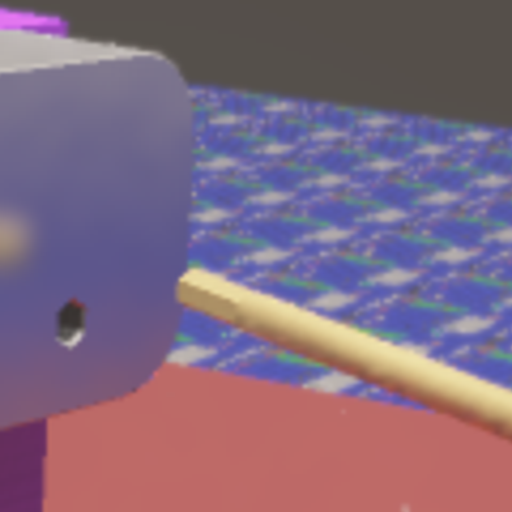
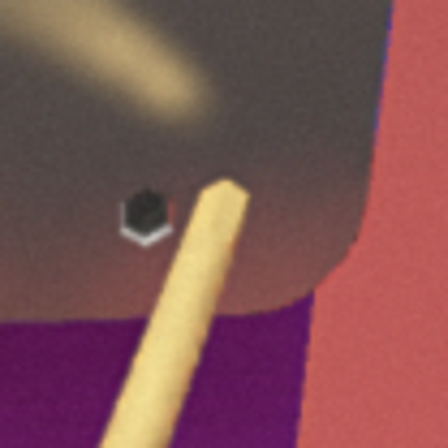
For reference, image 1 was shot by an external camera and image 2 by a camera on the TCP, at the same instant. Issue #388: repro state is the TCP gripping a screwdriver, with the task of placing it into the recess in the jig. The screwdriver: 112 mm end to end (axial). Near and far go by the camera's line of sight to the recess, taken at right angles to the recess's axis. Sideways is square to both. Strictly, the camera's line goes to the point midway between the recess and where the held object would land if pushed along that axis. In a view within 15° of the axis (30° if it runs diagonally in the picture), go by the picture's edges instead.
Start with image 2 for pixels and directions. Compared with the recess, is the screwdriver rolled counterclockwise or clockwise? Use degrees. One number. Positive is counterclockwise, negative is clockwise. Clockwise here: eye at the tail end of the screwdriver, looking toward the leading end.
-2
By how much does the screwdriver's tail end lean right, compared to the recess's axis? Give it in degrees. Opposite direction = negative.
-16
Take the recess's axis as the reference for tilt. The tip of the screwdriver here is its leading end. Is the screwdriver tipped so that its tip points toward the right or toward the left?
Its tip points toward the right.
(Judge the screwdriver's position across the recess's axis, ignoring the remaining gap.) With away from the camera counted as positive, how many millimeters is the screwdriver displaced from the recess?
-2.9 mm
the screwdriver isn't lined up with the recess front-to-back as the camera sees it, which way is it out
forward, toward the camera
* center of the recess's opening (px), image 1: (71, 322)
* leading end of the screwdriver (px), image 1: (190, 287)
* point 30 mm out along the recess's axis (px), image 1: (313, 380)
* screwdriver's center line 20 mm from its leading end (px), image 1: (315, 338)
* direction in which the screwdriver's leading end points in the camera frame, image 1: [-0.58, -0.27, 0.77]
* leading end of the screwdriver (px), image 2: (224, 204)
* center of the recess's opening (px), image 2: (146, 215)
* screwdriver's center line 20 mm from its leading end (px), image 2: (184, 312)
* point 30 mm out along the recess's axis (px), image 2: (187, 365)
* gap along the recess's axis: 11.0 mm
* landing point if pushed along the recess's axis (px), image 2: (207, 155)
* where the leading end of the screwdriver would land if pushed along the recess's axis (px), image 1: (104, 268)
